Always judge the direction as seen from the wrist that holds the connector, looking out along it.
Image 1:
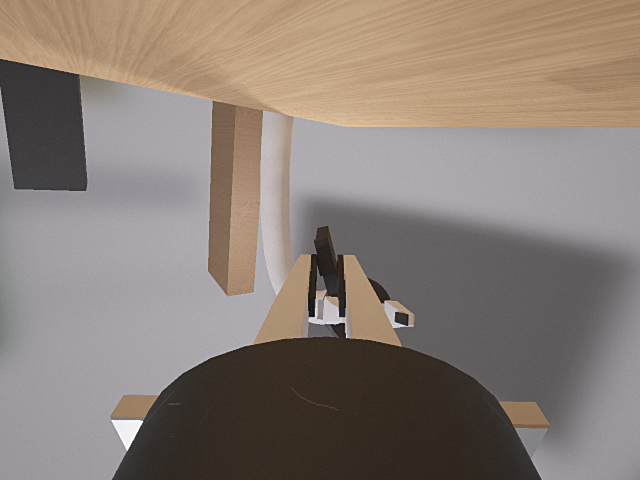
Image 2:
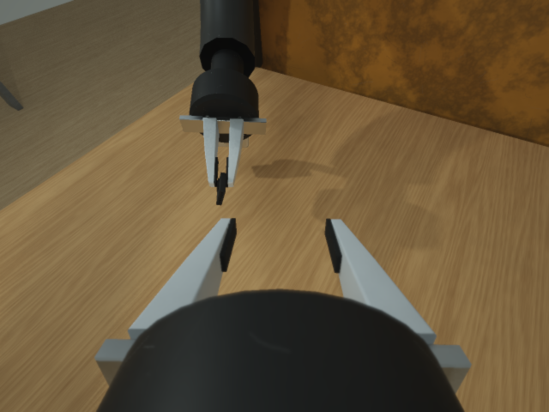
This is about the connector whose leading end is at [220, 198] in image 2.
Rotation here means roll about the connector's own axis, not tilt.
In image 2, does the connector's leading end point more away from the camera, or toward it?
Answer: toward

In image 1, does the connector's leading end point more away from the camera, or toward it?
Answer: away

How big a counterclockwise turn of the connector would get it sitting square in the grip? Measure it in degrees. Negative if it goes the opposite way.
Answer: -13.4
